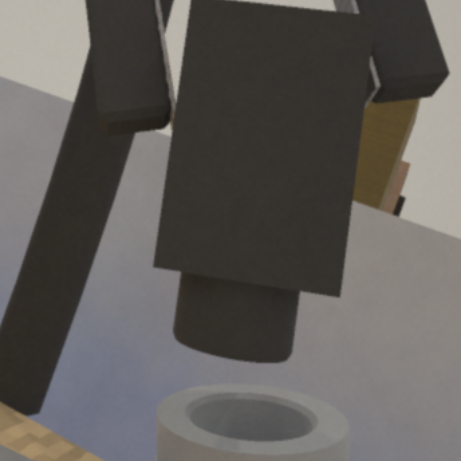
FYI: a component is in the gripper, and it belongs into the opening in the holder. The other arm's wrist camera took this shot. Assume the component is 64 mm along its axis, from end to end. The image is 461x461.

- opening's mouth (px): (250, 414)

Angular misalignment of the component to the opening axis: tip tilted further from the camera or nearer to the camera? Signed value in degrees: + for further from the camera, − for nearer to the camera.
-4

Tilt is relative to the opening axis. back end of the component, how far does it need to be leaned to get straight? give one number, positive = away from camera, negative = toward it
-4°

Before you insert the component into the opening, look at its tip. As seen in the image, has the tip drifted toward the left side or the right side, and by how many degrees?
The left side, 7 degrees
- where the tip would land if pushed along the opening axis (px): (230, 414)
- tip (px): (230, 346)
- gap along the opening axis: 13 mm
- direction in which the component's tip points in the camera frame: [-0.14, 0.99, -0.06]
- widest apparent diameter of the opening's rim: 123 px
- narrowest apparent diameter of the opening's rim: 44 px
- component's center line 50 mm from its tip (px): (265, 91)
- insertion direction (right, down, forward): [-0.01, 1.00, -0.01]
